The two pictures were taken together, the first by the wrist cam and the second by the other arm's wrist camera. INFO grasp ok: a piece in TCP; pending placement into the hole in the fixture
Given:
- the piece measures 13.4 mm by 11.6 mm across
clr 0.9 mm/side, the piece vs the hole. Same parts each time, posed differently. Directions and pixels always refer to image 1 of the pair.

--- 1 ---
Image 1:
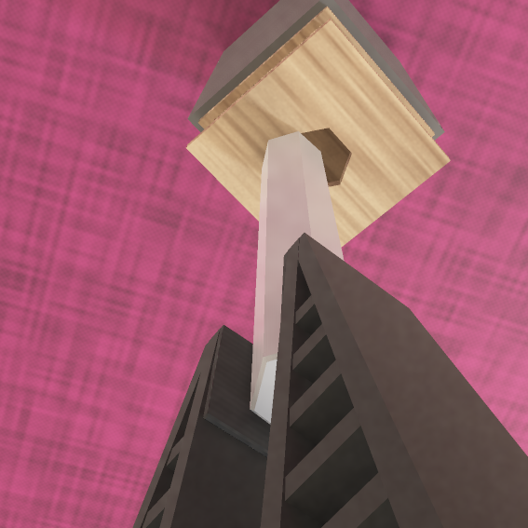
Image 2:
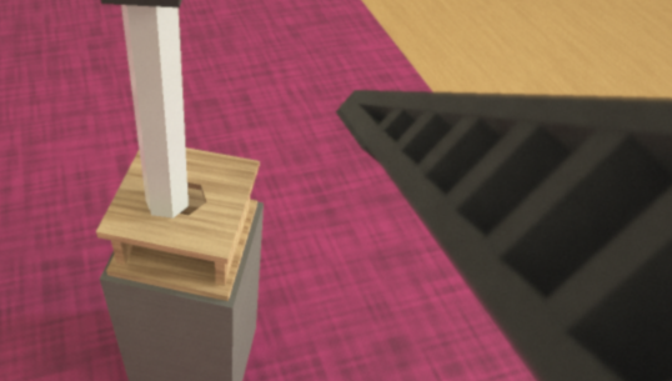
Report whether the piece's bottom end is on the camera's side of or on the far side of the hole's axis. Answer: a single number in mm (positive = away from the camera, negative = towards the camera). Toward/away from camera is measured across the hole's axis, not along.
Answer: -0.3
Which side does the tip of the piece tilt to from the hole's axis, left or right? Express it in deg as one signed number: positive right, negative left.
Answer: -2
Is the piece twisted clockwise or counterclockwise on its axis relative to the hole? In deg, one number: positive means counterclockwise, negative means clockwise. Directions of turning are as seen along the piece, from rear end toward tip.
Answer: 5
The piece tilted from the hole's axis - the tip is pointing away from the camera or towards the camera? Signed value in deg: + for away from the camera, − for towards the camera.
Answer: 2

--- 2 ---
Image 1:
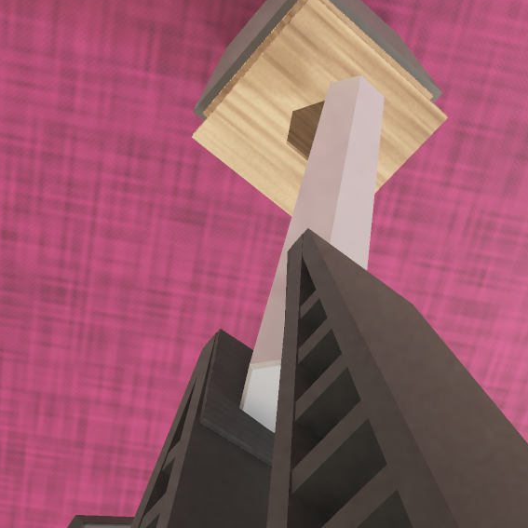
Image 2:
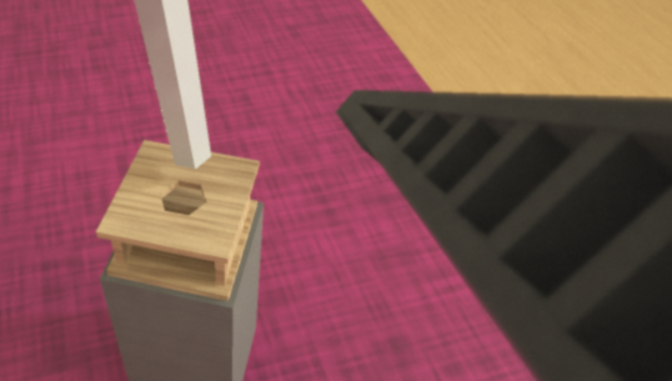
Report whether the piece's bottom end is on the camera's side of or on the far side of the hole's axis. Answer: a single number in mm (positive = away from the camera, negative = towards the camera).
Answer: -7.7
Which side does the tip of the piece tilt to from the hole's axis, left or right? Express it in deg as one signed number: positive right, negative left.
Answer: 9
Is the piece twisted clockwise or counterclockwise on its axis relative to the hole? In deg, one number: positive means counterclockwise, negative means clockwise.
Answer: -2
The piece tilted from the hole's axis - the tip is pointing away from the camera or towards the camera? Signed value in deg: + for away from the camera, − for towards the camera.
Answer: -6

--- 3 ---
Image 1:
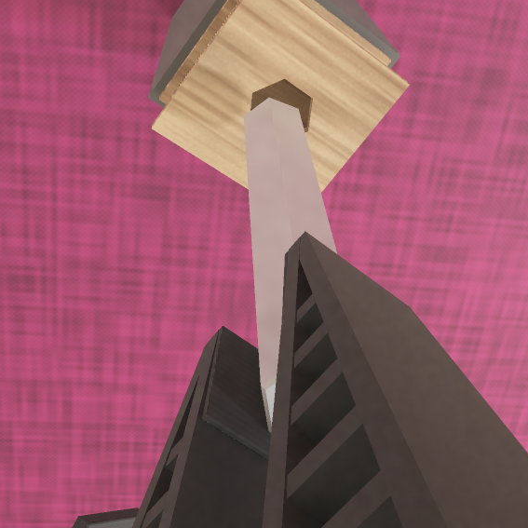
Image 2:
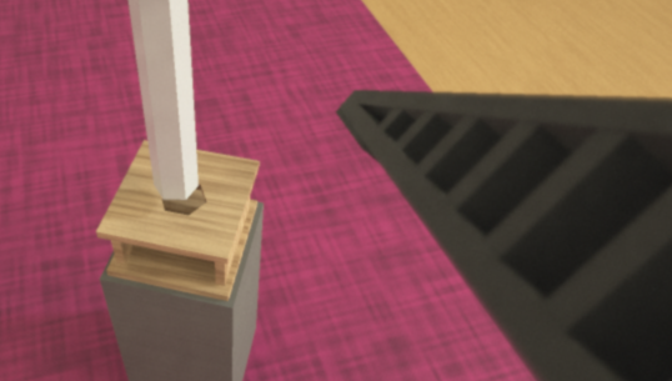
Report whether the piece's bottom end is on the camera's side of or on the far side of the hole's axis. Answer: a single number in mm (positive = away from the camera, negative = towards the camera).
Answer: 0.4
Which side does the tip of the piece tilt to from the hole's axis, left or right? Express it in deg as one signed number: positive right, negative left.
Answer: 0
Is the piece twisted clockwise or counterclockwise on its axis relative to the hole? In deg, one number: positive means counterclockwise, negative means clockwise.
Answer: 14
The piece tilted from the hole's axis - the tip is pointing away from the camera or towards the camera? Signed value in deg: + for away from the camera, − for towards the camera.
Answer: 0

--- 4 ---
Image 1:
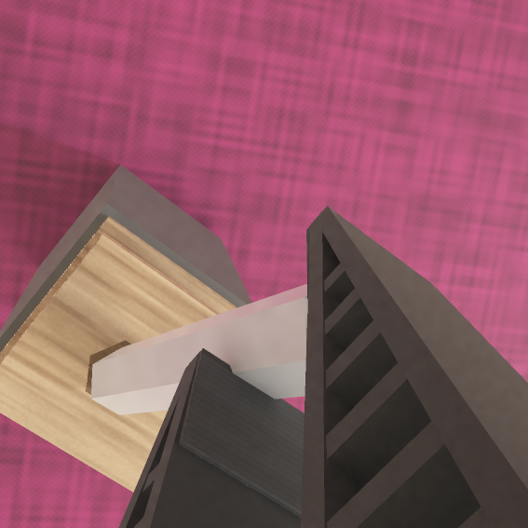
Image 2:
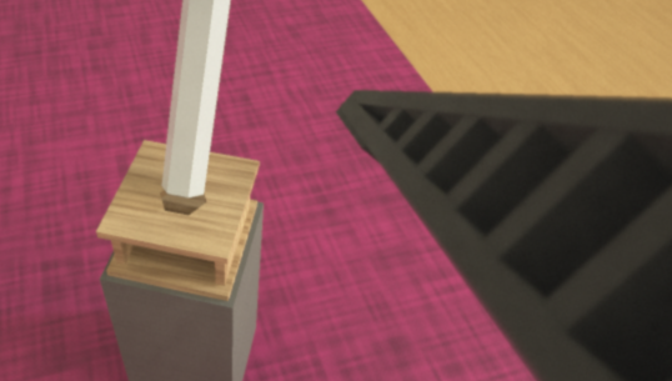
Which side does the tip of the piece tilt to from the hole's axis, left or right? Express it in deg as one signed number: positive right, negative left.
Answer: -17
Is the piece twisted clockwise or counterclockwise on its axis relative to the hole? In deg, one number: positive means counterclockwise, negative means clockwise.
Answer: 2
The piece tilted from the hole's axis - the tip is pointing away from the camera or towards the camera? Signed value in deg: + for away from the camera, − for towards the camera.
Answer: 26

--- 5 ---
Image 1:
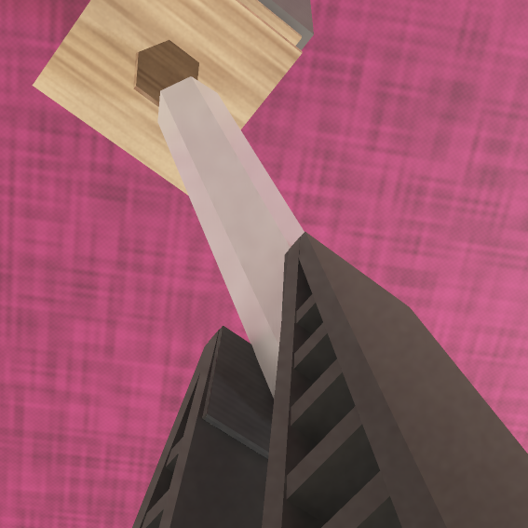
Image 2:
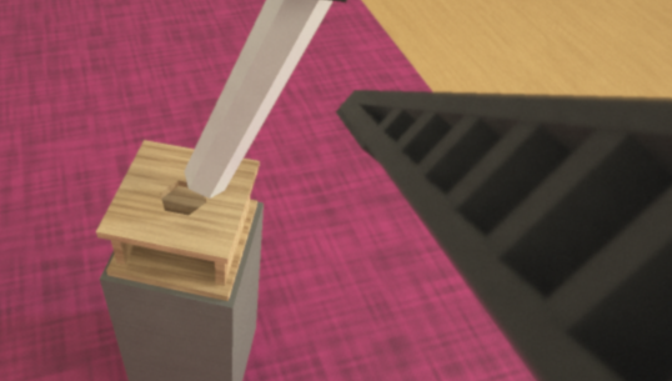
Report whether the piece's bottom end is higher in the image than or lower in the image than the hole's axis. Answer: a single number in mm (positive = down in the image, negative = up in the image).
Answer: 4.4
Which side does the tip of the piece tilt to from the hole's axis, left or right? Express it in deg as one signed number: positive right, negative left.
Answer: -19
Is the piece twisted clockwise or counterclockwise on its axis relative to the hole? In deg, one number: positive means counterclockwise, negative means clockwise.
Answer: 0
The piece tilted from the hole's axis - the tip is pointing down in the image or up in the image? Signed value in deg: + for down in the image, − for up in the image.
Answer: -9
